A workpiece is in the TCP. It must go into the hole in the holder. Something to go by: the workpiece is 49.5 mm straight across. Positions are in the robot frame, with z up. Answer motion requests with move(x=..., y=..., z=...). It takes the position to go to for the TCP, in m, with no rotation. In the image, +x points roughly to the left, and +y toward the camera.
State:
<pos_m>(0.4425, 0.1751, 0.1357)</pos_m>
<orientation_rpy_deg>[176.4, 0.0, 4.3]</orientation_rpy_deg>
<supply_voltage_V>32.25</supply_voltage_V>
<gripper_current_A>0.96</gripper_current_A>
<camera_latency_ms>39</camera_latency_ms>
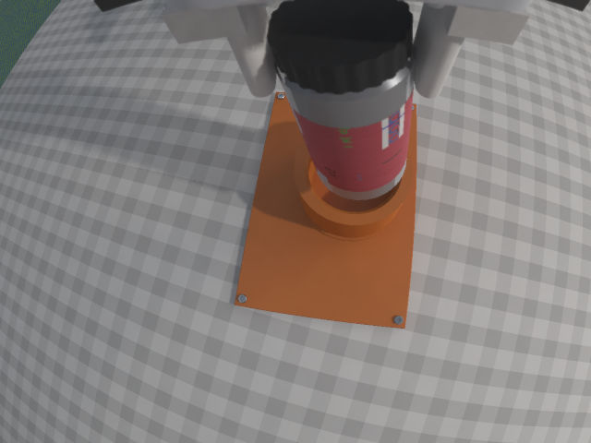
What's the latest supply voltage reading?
32.25 V
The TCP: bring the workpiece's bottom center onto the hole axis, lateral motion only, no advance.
move(x=0.4455, y=0.1681, z=0.1357)
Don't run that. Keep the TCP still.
move(x=0.4425, y=0.1751, z=0.1357)
